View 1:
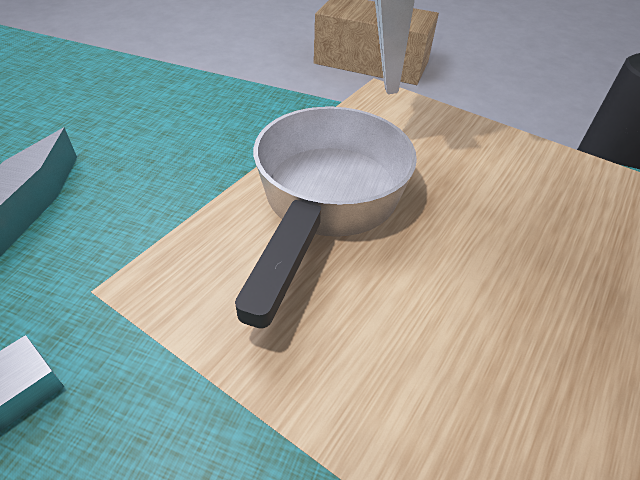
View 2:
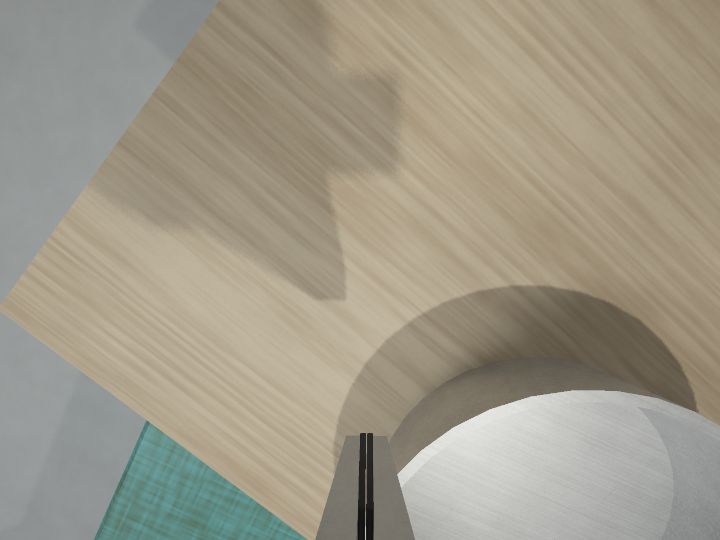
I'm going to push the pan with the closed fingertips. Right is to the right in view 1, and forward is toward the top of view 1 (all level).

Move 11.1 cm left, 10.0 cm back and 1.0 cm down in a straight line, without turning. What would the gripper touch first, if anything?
Nothing
